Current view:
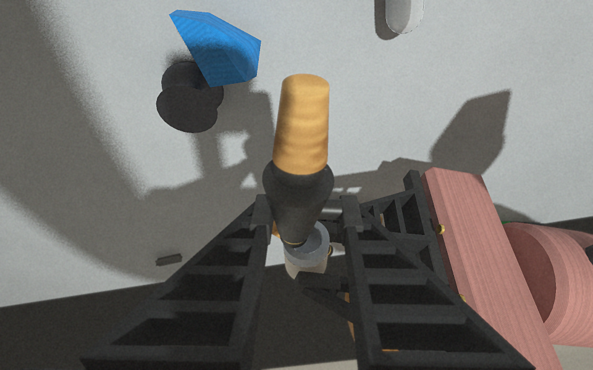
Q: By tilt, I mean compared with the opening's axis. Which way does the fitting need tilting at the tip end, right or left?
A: Right
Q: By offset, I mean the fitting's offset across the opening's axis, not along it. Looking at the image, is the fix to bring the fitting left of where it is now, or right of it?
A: The fix is to bring it right.
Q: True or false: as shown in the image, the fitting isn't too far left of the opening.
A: False
